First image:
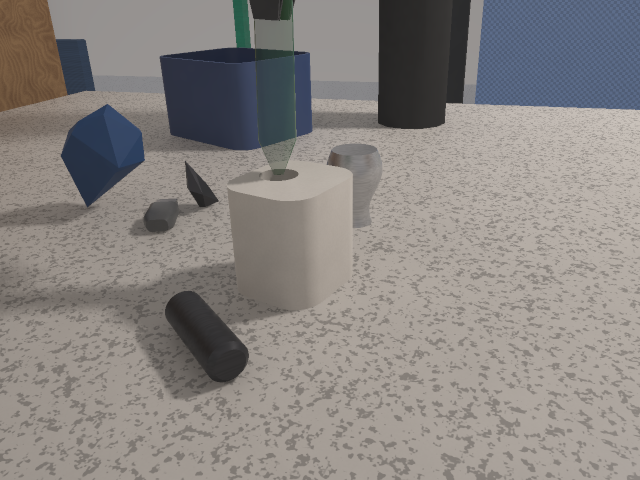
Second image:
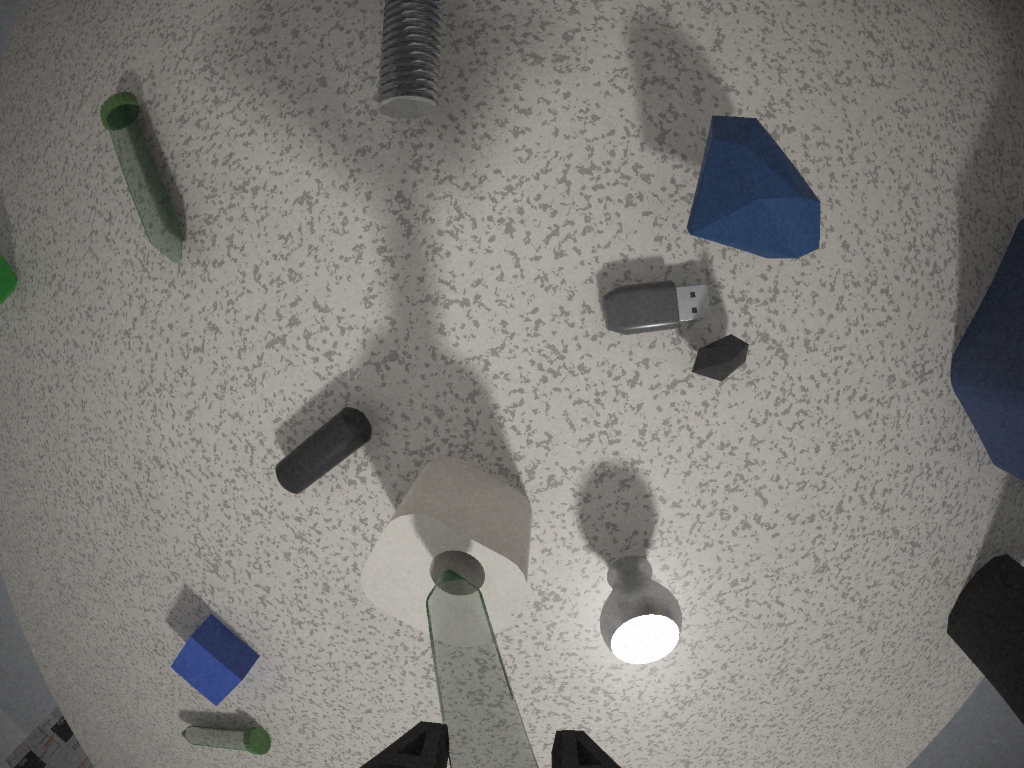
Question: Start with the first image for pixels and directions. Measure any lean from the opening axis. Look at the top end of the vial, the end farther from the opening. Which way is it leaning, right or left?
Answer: Right
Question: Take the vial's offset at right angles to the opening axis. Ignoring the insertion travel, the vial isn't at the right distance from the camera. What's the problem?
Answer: It's too close to the camera.
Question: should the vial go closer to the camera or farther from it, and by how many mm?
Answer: farther from the camera, 2 mm
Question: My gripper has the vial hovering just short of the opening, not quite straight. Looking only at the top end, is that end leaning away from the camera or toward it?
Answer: Away from the camera.
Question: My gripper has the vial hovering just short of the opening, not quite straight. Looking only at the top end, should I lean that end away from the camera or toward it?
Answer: Toward the camera.
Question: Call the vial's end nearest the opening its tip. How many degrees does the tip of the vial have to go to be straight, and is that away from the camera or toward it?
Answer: 17°, away from the camera
